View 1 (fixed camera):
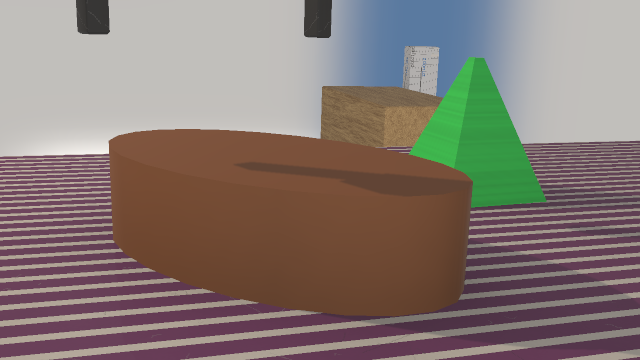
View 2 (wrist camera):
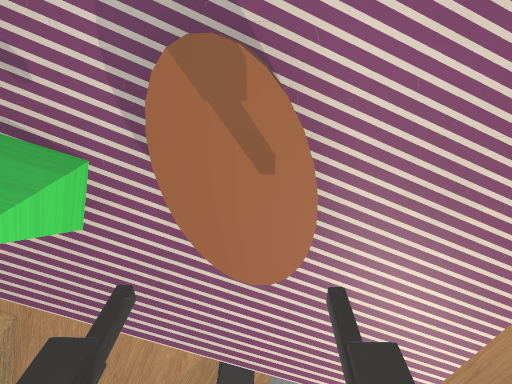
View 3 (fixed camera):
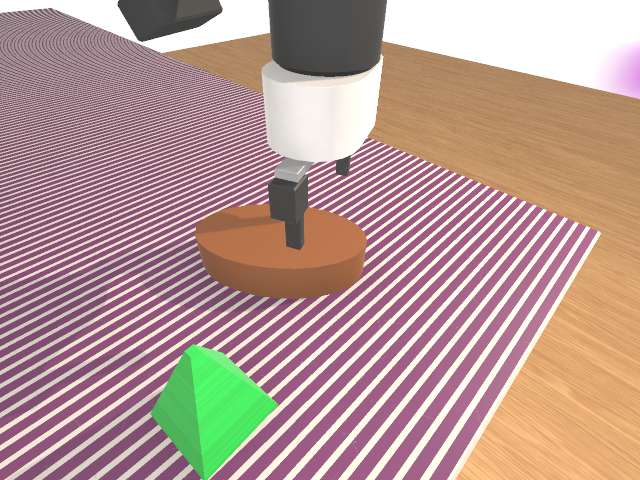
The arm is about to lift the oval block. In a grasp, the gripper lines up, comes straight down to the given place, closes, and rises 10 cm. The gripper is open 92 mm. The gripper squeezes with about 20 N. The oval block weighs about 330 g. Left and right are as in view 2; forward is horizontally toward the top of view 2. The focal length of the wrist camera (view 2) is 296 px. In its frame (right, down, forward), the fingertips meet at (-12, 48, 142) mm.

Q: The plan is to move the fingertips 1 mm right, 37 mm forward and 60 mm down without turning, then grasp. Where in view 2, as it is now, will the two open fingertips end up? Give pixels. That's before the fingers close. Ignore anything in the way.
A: (164, 172) and (316, 173)

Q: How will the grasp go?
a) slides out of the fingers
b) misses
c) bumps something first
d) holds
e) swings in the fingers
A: d
